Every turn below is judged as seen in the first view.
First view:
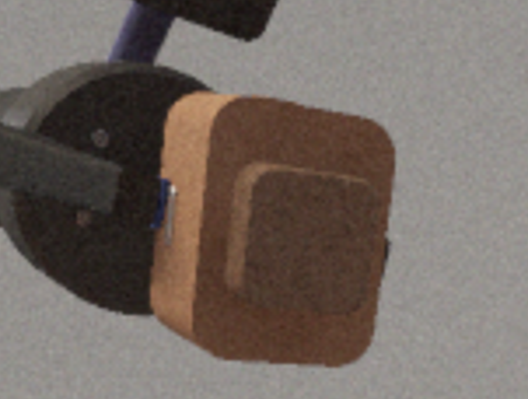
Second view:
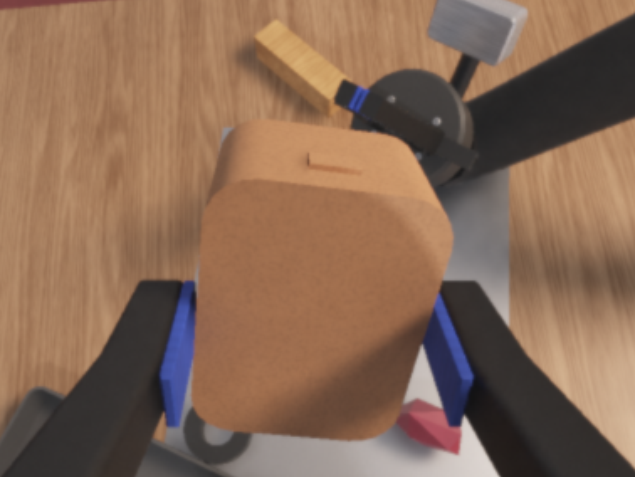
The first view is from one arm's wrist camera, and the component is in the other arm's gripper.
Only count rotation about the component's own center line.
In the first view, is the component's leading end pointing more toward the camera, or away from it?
Toward

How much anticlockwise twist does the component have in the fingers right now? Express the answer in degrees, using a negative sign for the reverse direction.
7
